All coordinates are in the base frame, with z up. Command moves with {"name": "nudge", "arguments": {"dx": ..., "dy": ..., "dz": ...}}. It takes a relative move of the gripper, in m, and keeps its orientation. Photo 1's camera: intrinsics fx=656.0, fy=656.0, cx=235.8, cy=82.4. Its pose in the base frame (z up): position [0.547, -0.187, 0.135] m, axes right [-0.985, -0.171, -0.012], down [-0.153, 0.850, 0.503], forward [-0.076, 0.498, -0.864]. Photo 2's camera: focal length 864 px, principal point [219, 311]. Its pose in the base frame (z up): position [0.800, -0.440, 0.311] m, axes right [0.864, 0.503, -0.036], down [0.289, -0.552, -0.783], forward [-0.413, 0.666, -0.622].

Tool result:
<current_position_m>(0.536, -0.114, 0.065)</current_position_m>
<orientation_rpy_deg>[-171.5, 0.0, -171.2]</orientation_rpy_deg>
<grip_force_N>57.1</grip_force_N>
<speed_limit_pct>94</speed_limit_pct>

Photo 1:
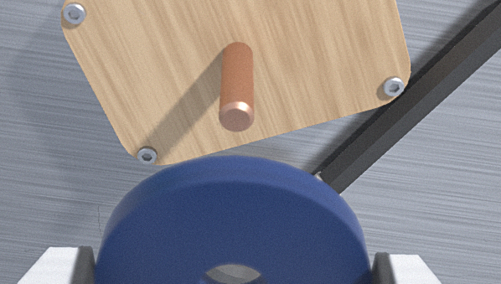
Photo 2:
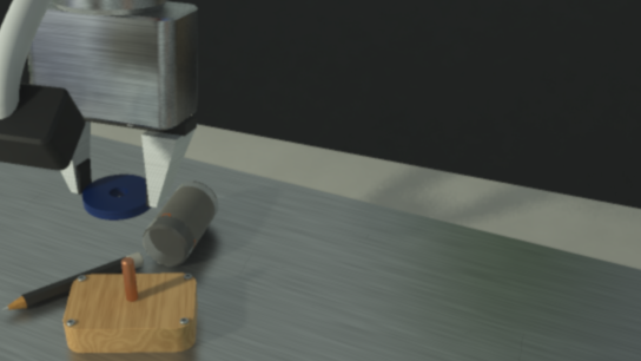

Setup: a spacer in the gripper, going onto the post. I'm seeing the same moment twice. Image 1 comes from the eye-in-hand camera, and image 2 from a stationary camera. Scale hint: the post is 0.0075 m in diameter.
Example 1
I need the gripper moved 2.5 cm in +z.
{"name": "nudge", "arguments": {"dx": 0.000, "dy": 0.000, "dz": 0.025}}
